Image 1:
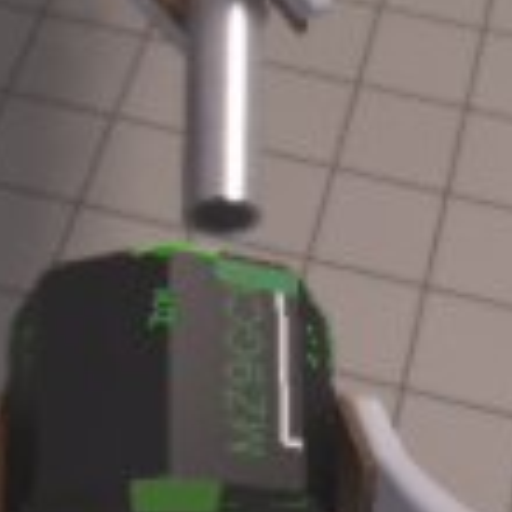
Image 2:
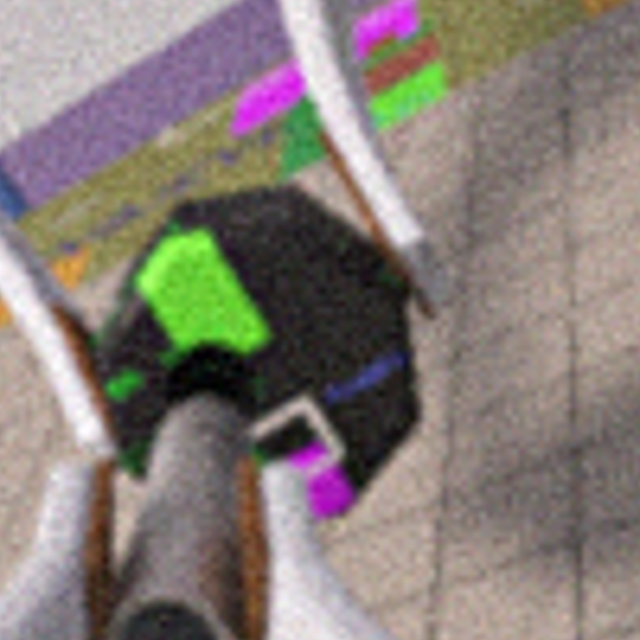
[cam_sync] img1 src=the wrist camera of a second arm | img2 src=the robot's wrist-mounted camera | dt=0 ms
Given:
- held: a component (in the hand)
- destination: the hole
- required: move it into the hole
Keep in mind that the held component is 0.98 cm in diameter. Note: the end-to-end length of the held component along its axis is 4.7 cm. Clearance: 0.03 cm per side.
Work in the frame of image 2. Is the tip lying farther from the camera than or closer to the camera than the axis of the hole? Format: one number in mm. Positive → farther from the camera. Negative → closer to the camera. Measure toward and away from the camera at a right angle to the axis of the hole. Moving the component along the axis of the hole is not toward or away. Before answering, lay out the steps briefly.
Image 2: tip at (206, 445), hole at (211, 385)
Image 1: tip at (221, 217), hole at (208, 301)
Let g be the gap along the axis, d the offset away from image 2's camera, and s the offset to the right in image 2
s ≈ -0.1 mm
In image 2 it looks 6.2 mm out along the axis: 0.29 g + 0.96 d = 6.2
In image 1 it looks 9.9 mm out along the axis: 0.9 g - 0.36 d - 0.24 s = 9.9
Solving: g = 12.1 mm, d = 2.8 mm
So: 2.8
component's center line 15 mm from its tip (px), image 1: (223, 106)
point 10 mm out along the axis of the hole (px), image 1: (207, 222)
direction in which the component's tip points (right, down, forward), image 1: [-0.02, 0.97, -0.24]
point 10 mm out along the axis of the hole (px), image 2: (209, 413)
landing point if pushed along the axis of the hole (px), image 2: (208, 410)
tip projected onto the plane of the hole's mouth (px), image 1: (223, 309)

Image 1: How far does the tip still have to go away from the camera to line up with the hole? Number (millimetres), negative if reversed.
-2.3

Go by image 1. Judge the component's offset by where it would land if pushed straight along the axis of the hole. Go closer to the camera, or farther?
Closer.
